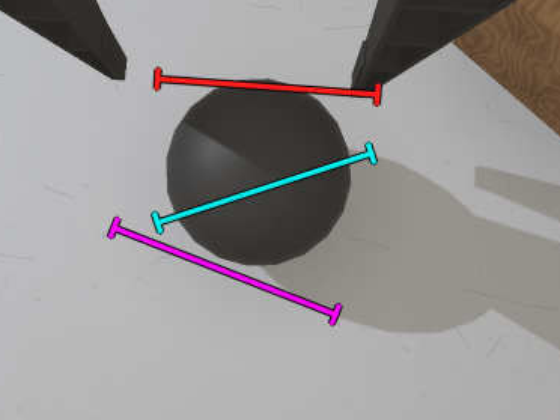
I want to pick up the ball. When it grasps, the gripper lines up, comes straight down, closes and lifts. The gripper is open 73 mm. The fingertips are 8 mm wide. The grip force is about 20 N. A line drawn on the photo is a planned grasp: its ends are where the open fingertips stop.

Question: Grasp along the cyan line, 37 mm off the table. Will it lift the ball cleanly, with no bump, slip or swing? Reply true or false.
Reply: true
